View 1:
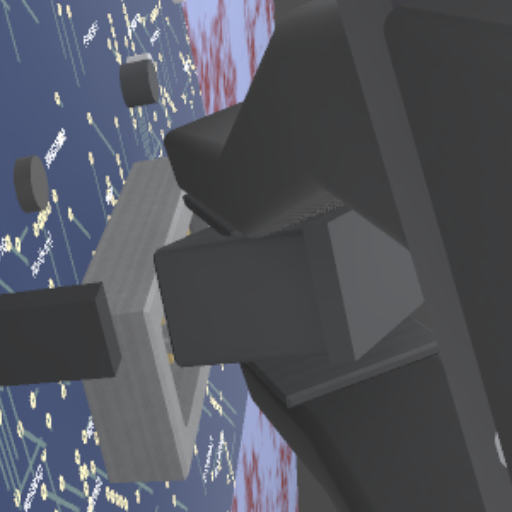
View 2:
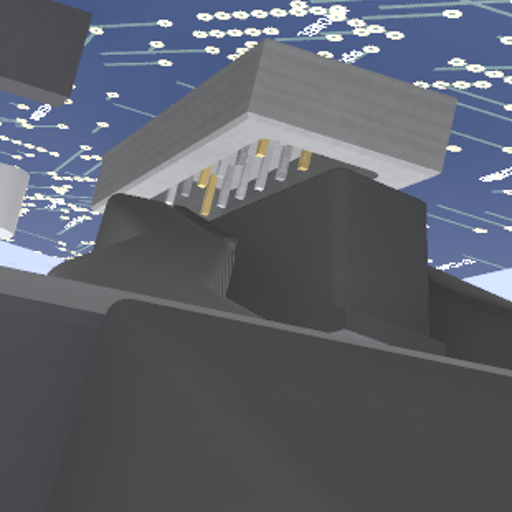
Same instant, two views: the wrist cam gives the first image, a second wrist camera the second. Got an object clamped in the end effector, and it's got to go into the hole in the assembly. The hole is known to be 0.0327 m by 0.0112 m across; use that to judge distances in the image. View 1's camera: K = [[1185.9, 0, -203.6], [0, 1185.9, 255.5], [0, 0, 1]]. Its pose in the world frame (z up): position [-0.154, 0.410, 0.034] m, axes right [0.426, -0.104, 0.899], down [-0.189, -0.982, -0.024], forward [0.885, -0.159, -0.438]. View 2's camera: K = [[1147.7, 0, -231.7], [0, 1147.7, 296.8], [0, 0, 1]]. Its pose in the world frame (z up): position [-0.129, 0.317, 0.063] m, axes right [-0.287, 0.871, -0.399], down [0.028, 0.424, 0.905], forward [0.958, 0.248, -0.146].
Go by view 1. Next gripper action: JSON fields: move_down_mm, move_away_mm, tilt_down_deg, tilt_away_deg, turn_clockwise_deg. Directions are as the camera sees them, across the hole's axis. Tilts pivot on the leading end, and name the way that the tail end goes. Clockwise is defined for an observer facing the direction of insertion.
{"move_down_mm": 1.8, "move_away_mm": 1.1, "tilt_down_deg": 0, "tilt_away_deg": 13, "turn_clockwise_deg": -17}
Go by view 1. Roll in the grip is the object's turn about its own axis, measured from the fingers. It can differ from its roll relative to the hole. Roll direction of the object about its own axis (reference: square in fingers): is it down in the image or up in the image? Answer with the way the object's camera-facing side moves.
Up
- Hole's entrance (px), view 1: (194, 297)
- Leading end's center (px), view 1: (228, 276)
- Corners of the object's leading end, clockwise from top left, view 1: (149, 251), (271, 199), (291, 296), (175, 370)
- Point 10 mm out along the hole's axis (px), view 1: (299, 286)
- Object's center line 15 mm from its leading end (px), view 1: (389, 255)
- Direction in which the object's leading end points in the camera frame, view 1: [-0.74, 0.14, 0.66]
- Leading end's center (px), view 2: (248, 237)
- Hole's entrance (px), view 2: (236, 196)
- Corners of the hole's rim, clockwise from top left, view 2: (123, 213), (263, 136), (384, 174), (215, 241)
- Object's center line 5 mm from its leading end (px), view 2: (246, 283)
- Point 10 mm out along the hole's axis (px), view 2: (213, 290)
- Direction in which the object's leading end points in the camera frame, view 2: [0.17, -0.93, 0.33]
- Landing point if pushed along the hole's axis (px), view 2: (256, 202)
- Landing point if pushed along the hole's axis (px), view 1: (189, 280)
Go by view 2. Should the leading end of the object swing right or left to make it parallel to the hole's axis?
Right
